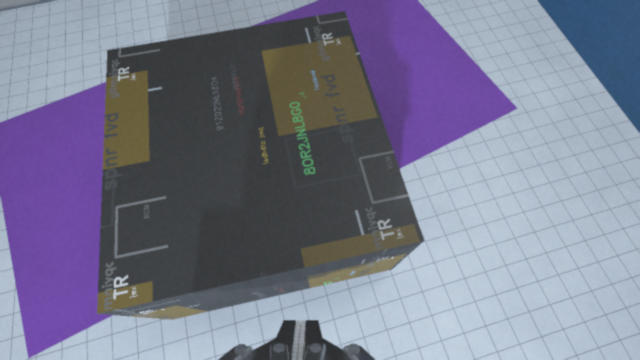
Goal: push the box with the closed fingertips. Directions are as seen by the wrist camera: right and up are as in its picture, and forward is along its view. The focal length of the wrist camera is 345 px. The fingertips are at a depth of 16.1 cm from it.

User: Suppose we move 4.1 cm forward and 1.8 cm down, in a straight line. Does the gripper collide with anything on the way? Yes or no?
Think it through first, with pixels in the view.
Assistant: Path of the gripper's tip: (301, 342) to (305, 340)
Height above the table: 7.6 cm to 3.1 cm
Nothing is in the way.
Answer: No
